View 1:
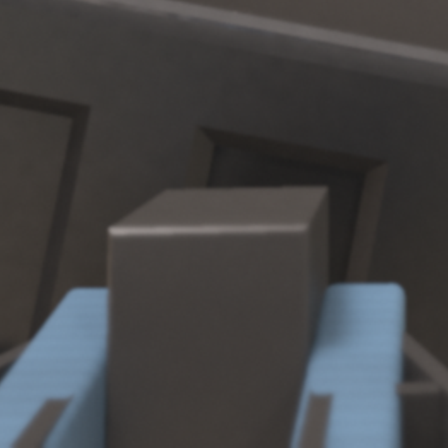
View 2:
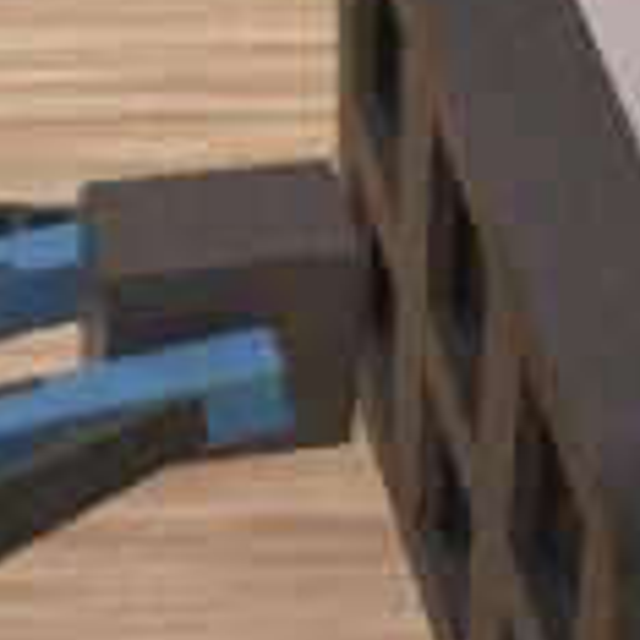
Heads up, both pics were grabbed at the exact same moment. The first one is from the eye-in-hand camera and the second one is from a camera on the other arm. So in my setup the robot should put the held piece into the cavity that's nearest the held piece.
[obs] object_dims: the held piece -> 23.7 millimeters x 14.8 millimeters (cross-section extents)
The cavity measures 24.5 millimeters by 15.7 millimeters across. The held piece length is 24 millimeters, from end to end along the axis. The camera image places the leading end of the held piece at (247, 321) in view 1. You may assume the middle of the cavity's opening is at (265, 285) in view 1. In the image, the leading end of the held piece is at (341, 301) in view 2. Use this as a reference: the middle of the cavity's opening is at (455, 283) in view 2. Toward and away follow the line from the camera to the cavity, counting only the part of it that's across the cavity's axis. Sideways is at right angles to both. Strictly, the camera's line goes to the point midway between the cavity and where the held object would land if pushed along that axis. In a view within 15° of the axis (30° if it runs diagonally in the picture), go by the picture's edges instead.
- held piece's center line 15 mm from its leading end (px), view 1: (224, 362)
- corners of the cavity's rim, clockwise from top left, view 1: (211, 148), (365, 177), (318, 423), (163, 394)
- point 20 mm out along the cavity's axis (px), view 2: (253, 321)
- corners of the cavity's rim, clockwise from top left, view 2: (437, 139), (482, 261), (472, 423), (430, 303)
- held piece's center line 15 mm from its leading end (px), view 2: (188, 318)
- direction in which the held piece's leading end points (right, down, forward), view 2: [0.98, -0.09, 0.19]
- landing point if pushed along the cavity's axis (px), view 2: (454, 280)
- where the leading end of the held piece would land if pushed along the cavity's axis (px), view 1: (261, 285)
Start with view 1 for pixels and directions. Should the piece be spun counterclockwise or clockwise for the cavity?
Clockwise
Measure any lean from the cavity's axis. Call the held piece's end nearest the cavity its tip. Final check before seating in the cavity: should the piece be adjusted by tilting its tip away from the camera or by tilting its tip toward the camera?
It should be adjusted by tilting its tip 5° toward the camera.
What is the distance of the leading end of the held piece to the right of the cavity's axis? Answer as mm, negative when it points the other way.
0
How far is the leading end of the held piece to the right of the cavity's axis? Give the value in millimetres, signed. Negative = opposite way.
0
